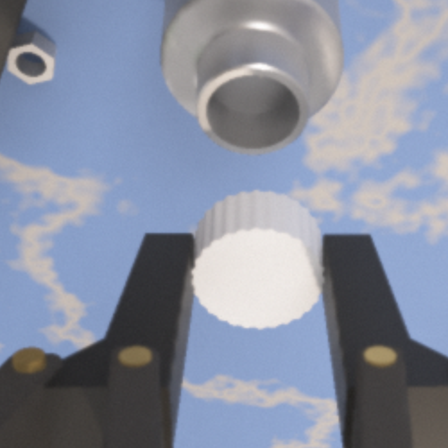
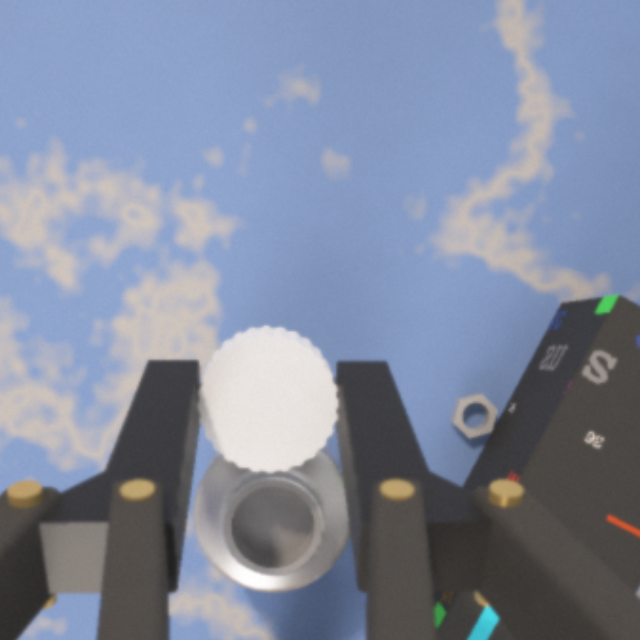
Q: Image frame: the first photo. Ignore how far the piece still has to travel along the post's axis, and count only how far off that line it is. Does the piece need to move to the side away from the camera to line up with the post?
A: No
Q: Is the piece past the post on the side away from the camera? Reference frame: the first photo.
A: Yes
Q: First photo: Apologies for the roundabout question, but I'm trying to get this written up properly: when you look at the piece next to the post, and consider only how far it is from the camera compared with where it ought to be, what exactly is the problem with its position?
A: It's too far from the camera
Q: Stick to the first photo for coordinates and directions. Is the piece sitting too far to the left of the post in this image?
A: No
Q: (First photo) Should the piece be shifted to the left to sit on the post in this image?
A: Yes
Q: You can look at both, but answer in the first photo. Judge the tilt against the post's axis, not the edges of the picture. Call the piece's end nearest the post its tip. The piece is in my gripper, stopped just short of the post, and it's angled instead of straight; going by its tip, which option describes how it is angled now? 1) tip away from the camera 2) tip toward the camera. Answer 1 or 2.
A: 1
